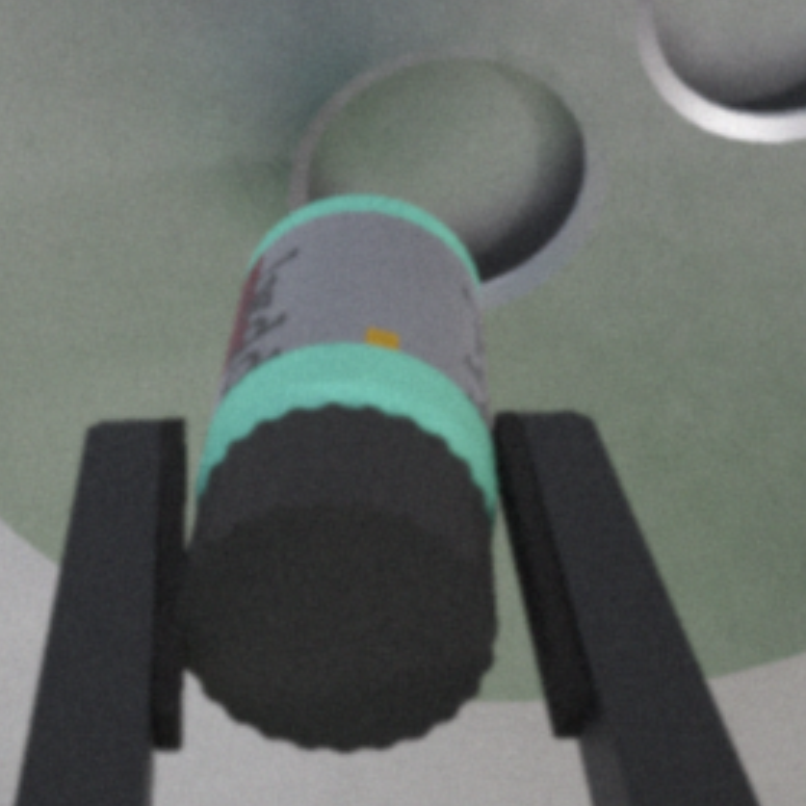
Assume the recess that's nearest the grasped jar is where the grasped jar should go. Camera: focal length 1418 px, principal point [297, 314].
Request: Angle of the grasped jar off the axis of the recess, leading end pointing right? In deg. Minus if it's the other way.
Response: 5
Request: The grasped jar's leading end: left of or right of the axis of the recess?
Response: left
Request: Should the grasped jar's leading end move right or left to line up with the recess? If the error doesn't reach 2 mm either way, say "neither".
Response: right
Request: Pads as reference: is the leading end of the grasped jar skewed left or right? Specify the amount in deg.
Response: 7 deg right
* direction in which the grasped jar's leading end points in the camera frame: [0.08, -0.47, 0.88]
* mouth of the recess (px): [448, 190]
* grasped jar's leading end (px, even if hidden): [362, 294]
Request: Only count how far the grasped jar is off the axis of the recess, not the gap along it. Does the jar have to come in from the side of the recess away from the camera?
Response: Yes
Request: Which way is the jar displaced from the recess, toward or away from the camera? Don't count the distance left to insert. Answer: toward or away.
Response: away
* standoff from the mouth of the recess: 13.4 mm
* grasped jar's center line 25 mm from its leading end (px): [350, 432]
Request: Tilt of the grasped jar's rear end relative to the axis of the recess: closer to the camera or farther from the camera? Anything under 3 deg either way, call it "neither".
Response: closer
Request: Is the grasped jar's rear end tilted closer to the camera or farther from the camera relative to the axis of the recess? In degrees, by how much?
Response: 11 deg closer
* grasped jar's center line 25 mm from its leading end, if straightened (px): [387, 472]
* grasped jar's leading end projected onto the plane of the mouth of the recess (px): [351, 219]
